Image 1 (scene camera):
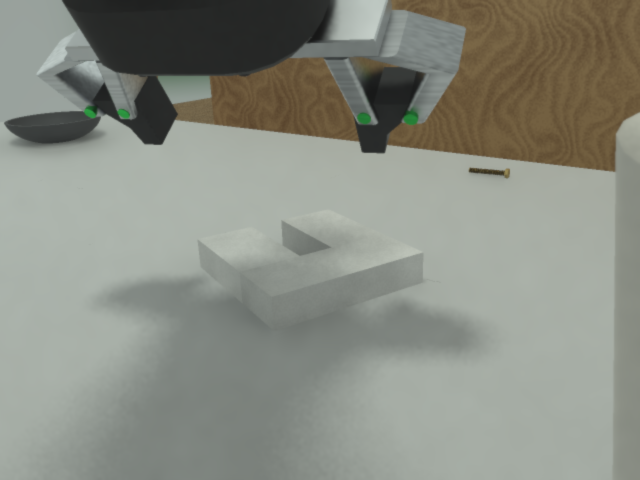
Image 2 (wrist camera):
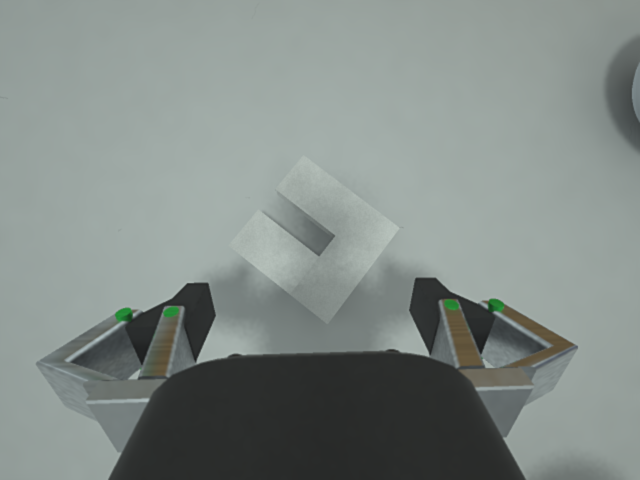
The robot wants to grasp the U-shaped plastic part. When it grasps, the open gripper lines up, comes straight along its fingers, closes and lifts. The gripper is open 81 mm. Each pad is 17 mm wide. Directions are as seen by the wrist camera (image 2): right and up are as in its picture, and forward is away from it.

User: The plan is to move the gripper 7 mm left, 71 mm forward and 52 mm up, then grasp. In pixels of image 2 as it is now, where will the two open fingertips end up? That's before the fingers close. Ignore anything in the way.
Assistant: [242, 197] and [365, 195]

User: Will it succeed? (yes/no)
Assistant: no
